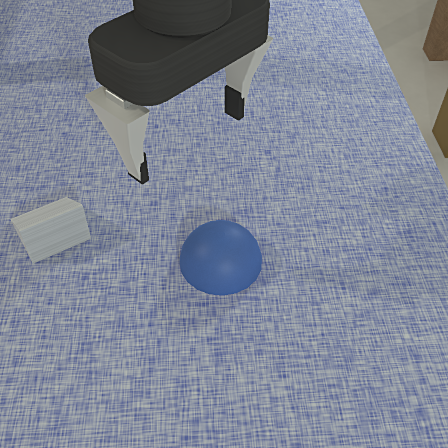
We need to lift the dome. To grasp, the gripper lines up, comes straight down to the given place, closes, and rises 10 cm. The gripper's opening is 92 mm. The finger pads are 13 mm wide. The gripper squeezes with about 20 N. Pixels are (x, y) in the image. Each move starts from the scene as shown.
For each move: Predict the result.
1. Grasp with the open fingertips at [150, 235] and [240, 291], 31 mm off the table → The fingers miss it, and close on air.
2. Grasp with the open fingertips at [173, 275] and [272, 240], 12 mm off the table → It's held firmly, and lifts cleanly.
